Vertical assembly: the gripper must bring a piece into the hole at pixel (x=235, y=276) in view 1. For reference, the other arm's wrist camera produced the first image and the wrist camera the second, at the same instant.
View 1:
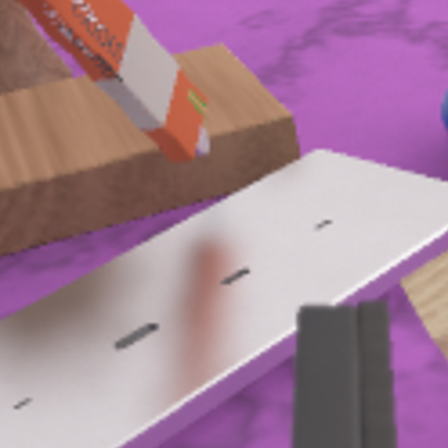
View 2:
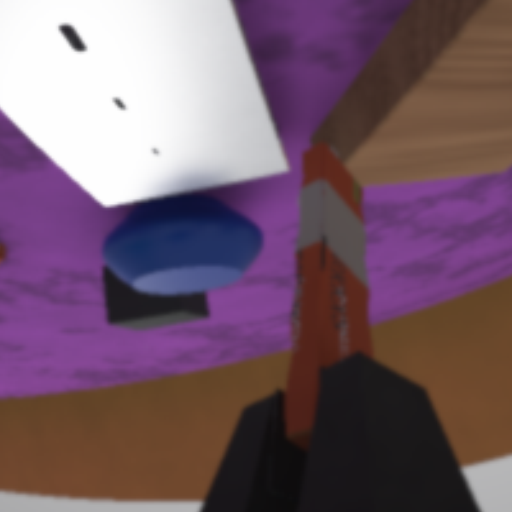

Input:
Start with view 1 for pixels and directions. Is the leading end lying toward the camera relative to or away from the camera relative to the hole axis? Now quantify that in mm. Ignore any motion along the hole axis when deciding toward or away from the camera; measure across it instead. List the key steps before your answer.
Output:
View 1: leading end at [207, 149], hole at [235, 276]
View 2: leading end at [333, 150], hole at [119, 104]
Let g be the gap along the axis, d the offset away from view 1's camera, and s the offset to the right in view 1
s ≈ 0.1 mm
In view 1 it looks 28.5 mm out along the axis: 0.88 g + 0.48 d = 28.5
In view 2 it looks 45.8 mm across the axis (right is positive): 0.95 d - 0.31 s = 45.8
Solving: g = 6.1 mm, d = 48.2 mm
Final answer: away, 48.2 mm
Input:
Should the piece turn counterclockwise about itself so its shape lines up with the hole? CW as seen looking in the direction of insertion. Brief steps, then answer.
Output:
Across its leading end, its midline runs from [205, 155] to [208, 143]
Matched to the hole, that would run from [203, 155] to [211, 143]
So it's rolled about 25° counterclockwise
Final answer: no
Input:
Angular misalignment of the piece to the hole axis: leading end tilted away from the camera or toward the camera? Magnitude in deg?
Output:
away, 28°
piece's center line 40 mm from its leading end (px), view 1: [107, 39]
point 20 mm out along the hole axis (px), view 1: [213, 181]
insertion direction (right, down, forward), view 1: [0.09, 0.86, 0.50]
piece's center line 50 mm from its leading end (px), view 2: [333, 324]
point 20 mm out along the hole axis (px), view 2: [126, 200]
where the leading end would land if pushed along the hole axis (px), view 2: [326, 126]
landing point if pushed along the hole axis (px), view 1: [212, 175]
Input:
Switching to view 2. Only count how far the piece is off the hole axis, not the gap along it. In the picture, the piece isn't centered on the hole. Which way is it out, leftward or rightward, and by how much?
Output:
Rightward, 42.1 mm
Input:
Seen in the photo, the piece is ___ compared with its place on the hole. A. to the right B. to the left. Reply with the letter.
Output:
A
